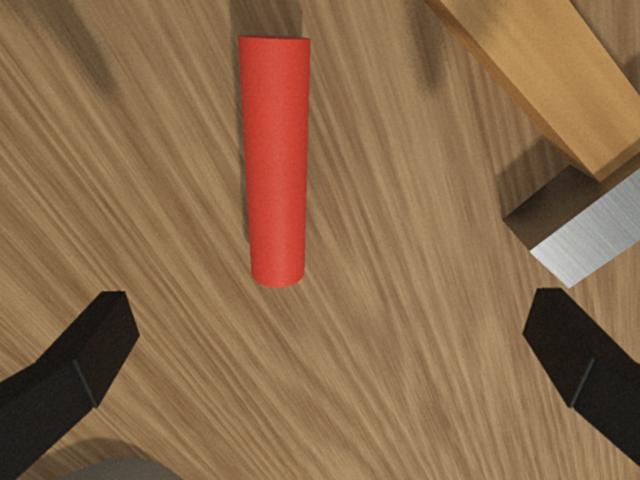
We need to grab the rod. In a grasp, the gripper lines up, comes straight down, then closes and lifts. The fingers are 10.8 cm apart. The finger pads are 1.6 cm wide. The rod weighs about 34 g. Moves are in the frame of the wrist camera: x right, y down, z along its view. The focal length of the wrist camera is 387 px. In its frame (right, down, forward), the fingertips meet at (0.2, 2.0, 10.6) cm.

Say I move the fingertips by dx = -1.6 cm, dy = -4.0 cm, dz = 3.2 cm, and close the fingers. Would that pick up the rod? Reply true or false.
false

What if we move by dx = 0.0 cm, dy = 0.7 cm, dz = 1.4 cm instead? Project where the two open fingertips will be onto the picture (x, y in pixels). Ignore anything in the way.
(154, 327) and (504, 325)

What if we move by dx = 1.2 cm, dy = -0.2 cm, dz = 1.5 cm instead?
(193, 299) and (540, 296)
